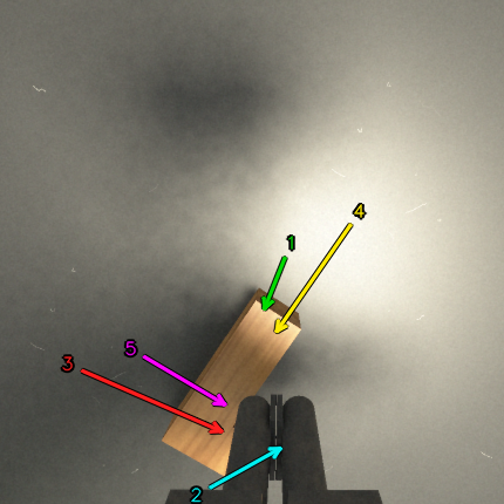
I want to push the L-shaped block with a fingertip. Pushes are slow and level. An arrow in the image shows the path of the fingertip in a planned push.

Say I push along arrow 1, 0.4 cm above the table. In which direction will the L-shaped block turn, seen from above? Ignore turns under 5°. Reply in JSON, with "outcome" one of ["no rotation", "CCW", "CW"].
{"outcome": "no rotation"}

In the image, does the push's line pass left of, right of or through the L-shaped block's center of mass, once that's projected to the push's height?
Through it

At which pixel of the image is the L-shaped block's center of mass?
(234, 389)

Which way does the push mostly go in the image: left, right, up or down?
down
